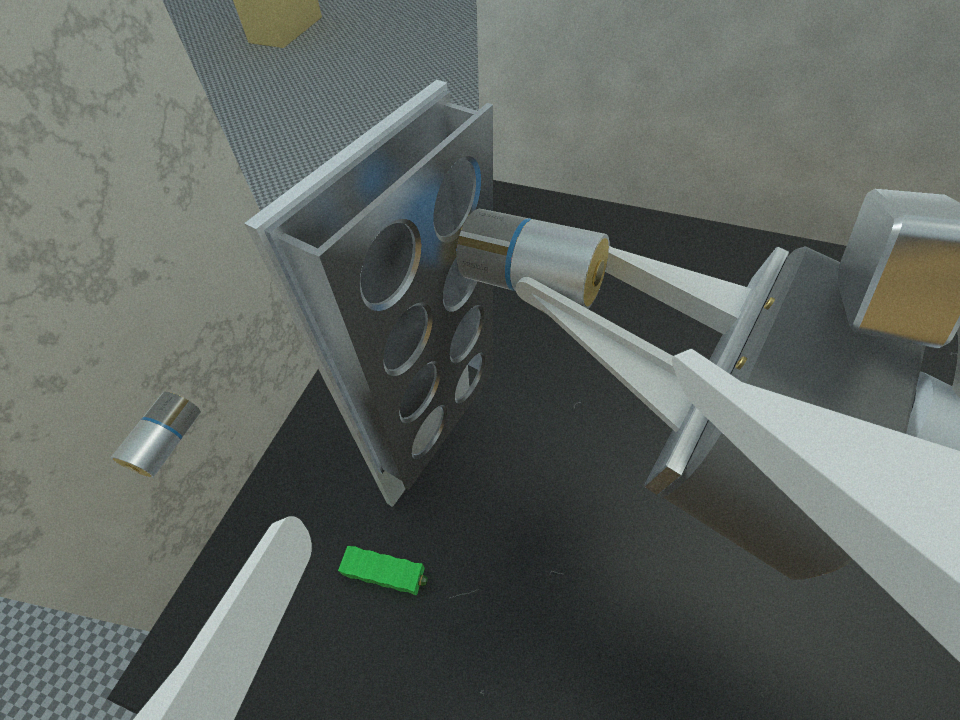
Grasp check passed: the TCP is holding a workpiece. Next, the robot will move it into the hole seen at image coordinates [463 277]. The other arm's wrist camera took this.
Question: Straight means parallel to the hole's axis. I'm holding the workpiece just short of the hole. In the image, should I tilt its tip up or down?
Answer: Up

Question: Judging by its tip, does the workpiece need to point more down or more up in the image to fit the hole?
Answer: up

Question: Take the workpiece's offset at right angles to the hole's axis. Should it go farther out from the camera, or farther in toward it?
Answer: Farther out from the camera, 13.3 mm.

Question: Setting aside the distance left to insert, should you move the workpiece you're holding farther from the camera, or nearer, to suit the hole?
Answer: Farther

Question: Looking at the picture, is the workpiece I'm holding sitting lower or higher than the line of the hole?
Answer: higher

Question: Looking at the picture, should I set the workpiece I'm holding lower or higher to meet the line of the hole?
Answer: lower

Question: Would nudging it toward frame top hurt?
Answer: Yes

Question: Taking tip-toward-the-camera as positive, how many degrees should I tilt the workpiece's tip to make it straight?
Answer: 3.2 degrees

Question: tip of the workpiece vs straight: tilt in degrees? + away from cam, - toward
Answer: +3.2°

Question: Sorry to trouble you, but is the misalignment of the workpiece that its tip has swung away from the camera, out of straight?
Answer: Yes
